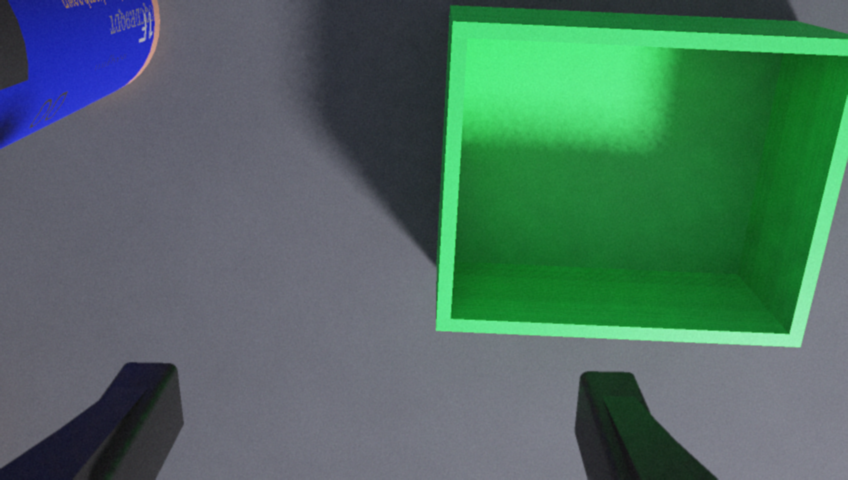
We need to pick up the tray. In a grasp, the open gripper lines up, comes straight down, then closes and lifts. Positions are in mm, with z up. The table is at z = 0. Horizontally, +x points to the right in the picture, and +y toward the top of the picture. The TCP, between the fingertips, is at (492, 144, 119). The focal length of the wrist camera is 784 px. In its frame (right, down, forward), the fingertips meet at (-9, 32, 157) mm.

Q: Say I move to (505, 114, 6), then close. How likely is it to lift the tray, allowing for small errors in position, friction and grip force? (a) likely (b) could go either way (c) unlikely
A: c

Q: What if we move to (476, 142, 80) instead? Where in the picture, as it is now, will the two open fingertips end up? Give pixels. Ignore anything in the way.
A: (166, 314) and (484, 320)

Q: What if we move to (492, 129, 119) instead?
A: (189, 454) and (571, 462)

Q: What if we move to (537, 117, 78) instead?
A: (412, 396) and (715, 402)
